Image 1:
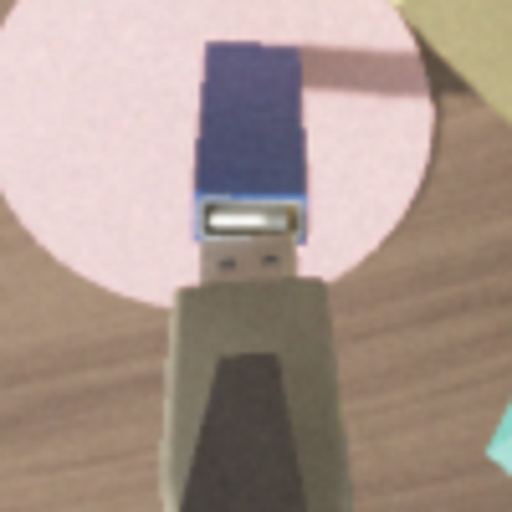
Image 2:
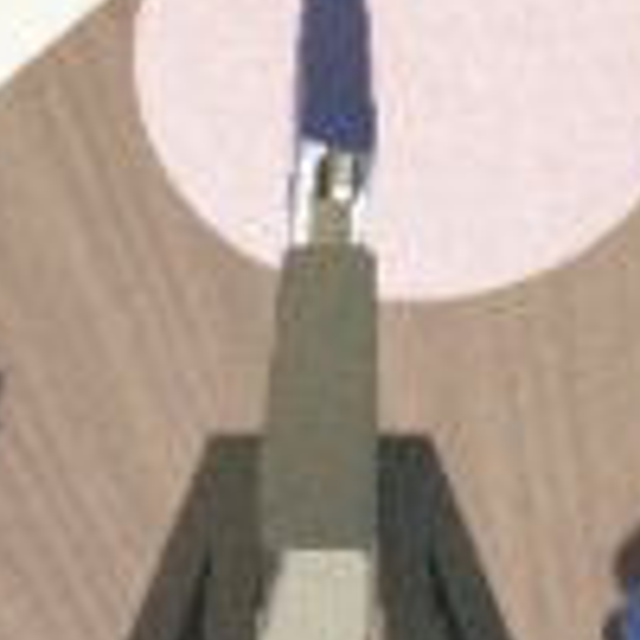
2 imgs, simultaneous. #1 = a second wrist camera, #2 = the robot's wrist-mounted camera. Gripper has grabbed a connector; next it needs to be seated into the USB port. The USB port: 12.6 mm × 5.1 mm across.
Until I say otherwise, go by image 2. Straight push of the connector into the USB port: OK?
Not yet. Turn the connector 6° clockwise, as seen from its tail end. Then guide it straight in.

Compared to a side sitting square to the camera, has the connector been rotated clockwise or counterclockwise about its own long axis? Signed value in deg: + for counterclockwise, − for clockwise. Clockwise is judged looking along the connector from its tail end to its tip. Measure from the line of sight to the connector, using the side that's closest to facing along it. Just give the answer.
+2

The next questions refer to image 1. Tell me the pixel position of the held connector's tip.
(249, 251)

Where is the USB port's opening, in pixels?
(250, 219)

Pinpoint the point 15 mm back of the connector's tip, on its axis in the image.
(251, 324)

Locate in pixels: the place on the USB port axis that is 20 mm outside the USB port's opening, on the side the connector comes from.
(249, 317)

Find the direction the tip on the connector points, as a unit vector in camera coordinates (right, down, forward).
[-0.02, -0.45, 0.89]

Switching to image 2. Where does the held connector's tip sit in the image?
(332, 246)

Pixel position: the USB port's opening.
(331, 207)

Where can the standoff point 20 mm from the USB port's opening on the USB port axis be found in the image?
(333, 329)

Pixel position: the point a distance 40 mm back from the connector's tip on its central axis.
(318, 537)

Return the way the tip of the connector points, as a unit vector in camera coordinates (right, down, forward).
[0.03, -0.46, 0.89]

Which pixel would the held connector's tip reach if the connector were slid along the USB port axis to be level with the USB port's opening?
(331, 207)

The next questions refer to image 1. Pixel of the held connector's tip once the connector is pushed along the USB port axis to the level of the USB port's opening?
(249, 220)
